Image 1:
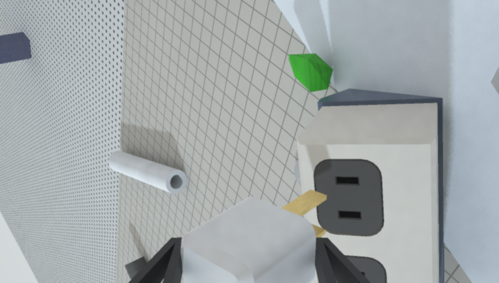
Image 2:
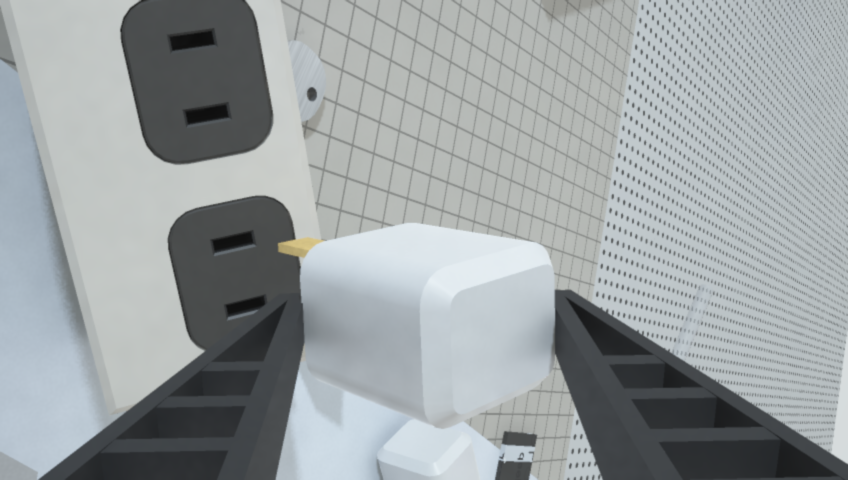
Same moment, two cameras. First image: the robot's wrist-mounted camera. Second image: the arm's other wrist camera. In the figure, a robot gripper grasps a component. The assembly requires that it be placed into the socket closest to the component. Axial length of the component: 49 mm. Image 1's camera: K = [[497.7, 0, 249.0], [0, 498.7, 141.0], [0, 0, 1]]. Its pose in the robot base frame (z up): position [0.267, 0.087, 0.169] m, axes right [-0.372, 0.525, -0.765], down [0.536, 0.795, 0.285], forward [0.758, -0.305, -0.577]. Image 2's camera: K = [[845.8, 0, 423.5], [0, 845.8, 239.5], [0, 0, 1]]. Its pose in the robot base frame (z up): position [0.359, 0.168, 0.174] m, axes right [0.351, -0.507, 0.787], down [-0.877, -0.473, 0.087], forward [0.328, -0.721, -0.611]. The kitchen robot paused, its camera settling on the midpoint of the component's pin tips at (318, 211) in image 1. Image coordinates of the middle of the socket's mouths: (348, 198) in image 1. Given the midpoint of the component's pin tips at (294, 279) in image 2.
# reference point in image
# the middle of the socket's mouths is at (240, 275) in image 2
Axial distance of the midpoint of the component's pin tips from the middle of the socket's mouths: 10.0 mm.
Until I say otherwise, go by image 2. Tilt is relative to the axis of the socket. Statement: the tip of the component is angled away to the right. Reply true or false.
false
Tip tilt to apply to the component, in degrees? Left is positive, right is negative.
-22°
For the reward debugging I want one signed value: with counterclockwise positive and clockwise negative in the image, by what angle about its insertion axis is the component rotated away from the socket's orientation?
-7°
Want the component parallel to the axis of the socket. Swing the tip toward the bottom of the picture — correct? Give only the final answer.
No
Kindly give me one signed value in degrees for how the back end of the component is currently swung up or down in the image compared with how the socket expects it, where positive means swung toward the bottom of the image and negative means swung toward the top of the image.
-3°
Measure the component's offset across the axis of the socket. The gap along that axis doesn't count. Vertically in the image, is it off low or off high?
High
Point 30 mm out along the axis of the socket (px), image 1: (330, 243)
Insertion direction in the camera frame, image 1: [0.34, -0.33, 0.88]
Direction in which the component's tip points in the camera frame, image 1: [0.67, -0.31, 0.68]
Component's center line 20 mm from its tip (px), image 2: (367, 298)
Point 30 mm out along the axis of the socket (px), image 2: (275, 328)
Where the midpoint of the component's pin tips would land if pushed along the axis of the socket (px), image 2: (282, 264)
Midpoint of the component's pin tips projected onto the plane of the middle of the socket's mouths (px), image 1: (325, 197)
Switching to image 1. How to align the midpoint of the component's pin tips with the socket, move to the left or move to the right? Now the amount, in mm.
7.2 mm right
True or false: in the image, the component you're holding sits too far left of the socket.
True
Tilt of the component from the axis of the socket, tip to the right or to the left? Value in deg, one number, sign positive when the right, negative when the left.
+20
